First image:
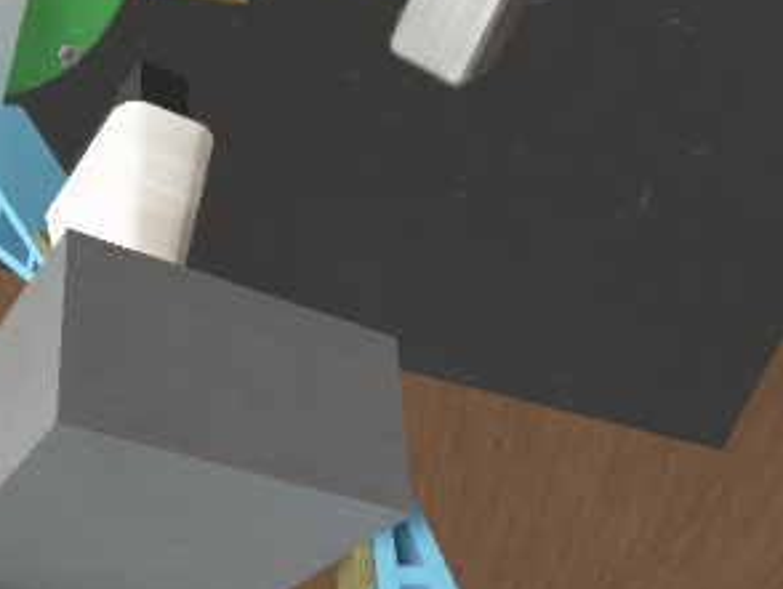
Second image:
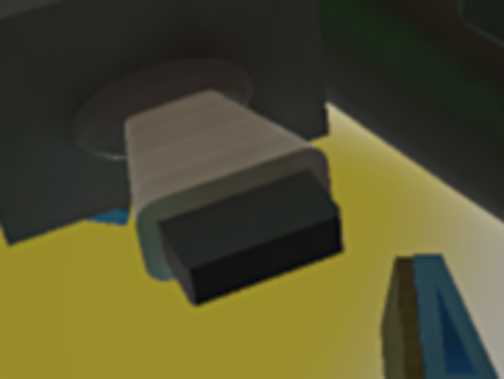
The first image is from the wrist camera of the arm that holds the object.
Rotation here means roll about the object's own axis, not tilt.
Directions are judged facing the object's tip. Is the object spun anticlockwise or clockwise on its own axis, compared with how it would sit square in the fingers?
Anticlockwise

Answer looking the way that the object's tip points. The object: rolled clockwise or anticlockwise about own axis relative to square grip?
Clockwise

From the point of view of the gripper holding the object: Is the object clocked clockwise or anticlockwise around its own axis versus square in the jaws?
Clockwise

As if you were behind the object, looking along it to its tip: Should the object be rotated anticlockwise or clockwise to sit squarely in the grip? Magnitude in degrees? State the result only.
Anticlockwise, 28°
